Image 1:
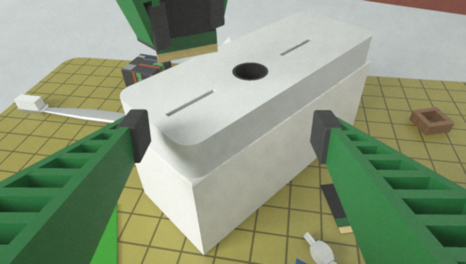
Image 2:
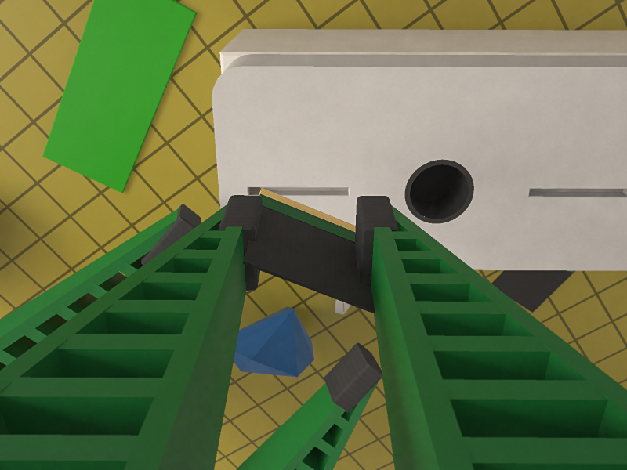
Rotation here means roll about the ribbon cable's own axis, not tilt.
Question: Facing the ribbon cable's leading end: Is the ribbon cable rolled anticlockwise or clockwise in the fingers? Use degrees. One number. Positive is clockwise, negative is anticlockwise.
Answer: -24

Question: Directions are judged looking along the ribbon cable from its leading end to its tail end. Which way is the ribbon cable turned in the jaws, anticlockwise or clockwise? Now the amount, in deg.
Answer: 24° anticlockwise

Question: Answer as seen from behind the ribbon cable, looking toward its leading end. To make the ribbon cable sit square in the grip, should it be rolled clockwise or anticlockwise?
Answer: Anticlockwise
